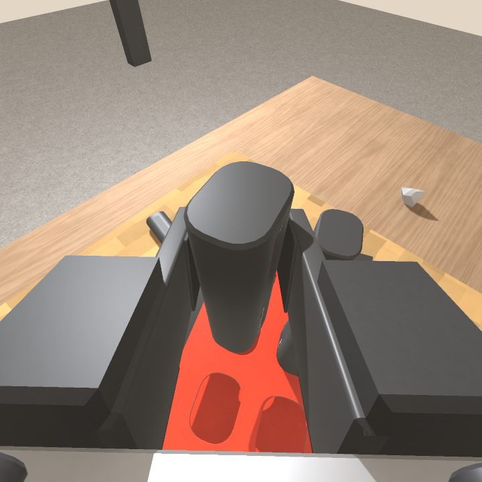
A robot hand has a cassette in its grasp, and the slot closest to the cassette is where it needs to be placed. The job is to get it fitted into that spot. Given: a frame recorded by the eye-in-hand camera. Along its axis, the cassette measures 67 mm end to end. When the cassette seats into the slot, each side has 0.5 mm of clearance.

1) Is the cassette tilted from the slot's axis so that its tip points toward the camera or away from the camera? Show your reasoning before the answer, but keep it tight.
If it were straight, the cassette would be seen about 17° from end-on
It's seen about 20° from end-on
Its upper end leans 20 - 17 = 3° away from the camera, so its tip points toward the camera
So: Toward
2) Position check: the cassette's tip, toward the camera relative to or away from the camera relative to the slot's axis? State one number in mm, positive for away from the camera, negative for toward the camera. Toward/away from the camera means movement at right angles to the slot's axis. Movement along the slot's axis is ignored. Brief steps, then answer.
Tip at (239, 321), slot at (241, 327)
Gap along the axis ≈ 26.2 mm
Pushed straight in, it lands at (238, 338)
Its miss has a component of 11.1 px toward the camera
Scale that way ≈ 2.12 px/mm
Offset = 11.1 / 2.12 = 5.2 mm
So: -5.2
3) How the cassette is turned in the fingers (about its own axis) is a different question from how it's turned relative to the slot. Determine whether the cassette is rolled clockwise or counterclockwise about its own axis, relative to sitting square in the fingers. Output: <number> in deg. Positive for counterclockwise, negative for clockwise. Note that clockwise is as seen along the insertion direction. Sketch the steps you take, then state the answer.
Across its tip, its midline runs from (221, 311) to (258, 330)
Square in the fingers, that would run from (218, 320) to (259, 321)
So it's rolled about 26° clockwise
So: -26
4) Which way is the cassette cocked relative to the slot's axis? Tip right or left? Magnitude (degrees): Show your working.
Tip at (239, 321)
50 mm back along its center line: (240, 247)
If it were straight, that would be at (243, 255)
The difference has a component of 3.1 px left
At about 4.13 px/mm, that's 3.1 / 4.13 = 0.8 mm
Its upper end leans asin(0.8 / 50) = 1° that way, so its tip points right
So: 1 deg right
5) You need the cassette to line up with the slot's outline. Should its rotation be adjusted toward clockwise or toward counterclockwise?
It should be adjusted toward counterclockwise.
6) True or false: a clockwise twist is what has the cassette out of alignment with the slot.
True
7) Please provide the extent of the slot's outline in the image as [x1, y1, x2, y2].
[219, 302, 263, 355]
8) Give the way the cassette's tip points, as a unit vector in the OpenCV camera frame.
[0.00, 0.62, 0.79]
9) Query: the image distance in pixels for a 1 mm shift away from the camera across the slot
2.1
